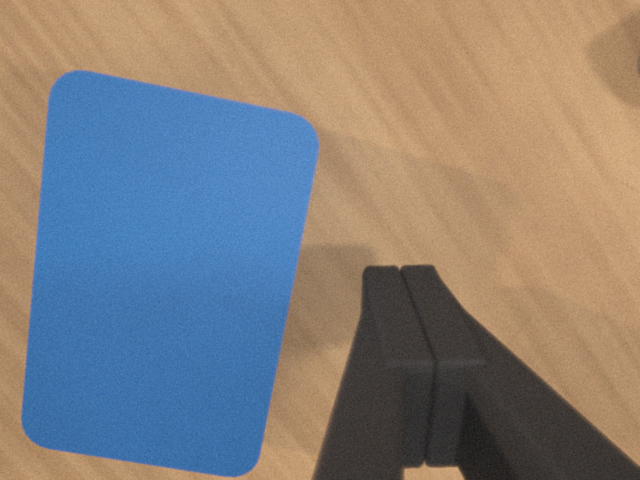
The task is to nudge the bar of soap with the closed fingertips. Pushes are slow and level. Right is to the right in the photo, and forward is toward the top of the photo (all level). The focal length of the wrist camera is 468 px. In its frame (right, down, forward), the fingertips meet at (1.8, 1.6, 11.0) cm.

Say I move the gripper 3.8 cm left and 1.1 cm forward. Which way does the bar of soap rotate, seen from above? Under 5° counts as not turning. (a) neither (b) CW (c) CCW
c

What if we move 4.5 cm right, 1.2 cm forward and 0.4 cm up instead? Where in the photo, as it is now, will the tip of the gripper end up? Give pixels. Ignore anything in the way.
(602, 261)

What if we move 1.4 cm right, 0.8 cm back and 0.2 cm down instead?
(449, 339)
